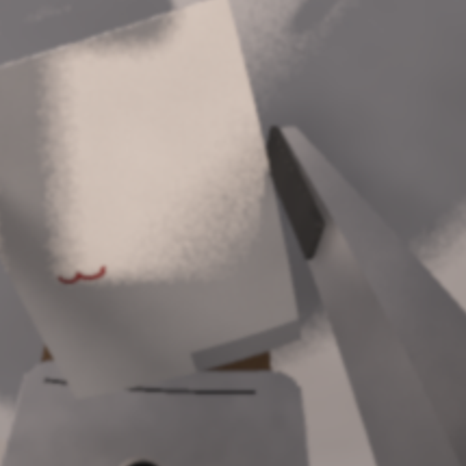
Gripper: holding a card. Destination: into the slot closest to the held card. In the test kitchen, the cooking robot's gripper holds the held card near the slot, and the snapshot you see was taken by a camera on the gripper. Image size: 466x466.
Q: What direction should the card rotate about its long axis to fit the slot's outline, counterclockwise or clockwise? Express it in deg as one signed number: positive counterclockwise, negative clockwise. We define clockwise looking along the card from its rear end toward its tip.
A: -9
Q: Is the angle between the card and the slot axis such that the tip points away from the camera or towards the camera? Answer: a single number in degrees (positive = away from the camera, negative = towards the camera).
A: -4
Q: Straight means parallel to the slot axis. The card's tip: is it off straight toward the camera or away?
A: Toward, by 4°.
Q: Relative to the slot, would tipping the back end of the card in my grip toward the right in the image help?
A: Yes
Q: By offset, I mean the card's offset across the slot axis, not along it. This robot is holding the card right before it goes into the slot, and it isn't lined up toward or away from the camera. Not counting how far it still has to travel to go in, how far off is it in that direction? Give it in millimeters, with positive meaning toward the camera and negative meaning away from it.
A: +2.8 mm
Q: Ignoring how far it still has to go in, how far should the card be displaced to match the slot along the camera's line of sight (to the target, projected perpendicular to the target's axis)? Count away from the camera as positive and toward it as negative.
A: +2.8 mm
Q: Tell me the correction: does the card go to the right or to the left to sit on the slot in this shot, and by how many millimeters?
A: To the left, 8.3 millimeters
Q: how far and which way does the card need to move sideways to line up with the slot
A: 8.3 mm left
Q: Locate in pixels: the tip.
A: [188, 373]
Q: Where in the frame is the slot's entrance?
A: [150, 389]
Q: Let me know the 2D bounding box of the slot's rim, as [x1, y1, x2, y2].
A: [47, 378, 252, 394]
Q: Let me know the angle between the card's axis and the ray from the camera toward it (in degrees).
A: 39
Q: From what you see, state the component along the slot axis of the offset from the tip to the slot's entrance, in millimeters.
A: 16.2
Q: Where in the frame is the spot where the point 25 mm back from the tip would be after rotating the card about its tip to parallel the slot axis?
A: [204, 312]
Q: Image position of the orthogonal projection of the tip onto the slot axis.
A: [156, 358]
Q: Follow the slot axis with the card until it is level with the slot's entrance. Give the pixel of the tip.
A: [180, 404]
